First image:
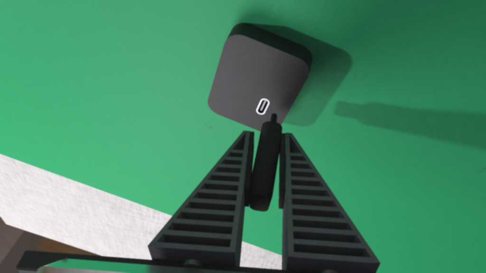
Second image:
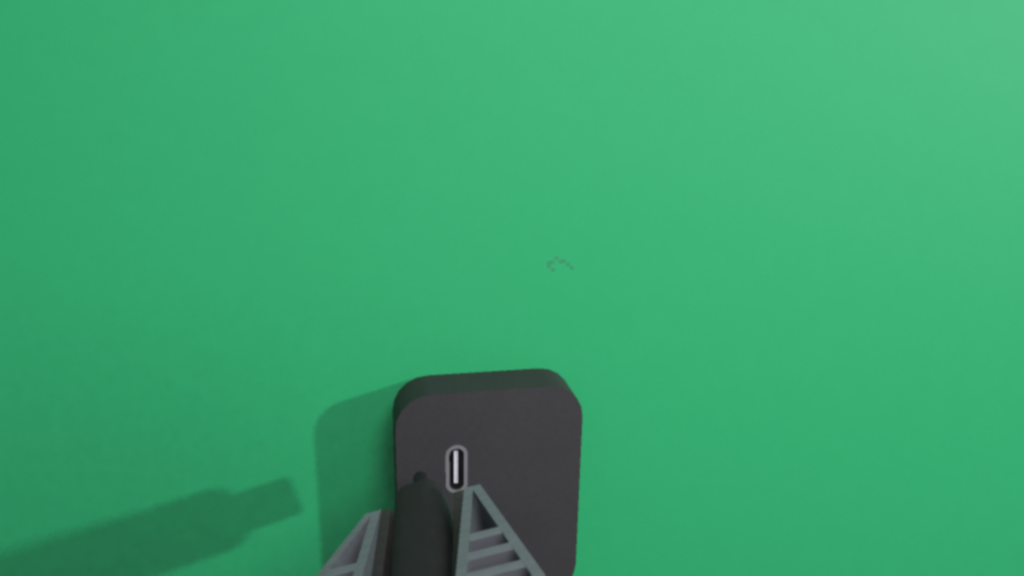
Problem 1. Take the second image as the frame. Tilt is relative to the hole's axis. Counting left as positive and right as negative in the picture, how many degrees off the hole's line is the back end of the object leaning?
5°
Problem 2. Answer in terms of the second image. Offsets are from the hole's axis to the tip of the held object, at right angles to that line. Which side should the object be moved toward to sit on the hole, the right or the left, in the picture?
right
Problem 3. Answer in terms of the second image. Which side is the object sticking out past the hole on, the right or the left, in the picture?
left
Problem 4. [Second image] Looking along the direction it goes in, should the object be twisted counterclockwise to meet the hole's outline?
No.
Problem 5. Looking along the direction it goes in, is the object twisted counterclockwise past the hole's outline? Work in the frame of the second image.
Yes.
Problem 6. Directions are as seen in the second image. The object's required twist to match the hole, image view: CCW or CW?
CW
